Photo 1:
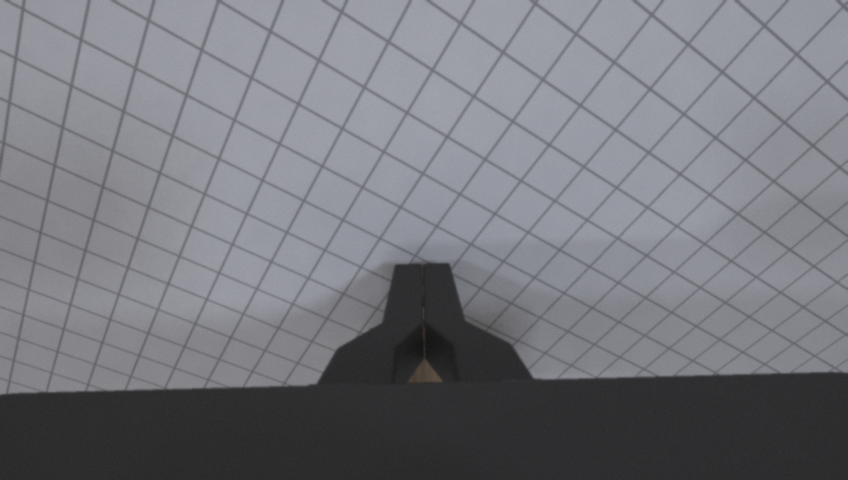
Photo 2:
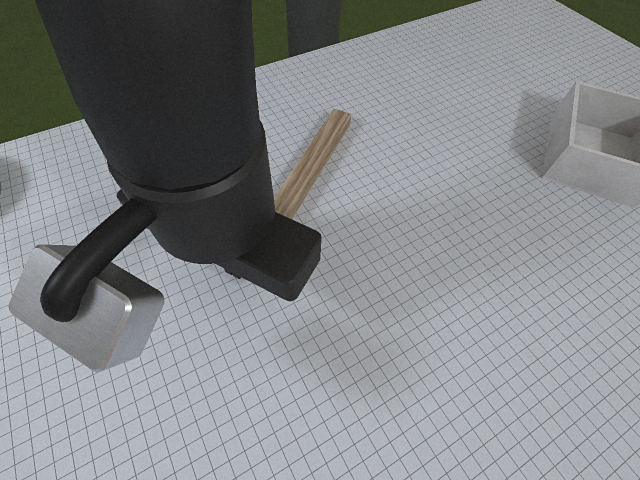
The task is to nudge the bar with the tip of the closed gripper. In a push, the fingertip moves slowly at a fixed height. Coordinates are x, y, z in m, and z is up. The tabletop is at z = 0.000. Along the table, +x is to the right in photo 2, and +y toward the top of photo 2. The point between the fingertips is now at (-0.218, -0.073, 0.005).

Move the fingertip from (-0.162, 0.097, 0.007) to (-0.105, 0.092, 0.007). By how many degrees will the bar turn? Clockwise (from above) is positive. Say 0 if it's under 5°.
21
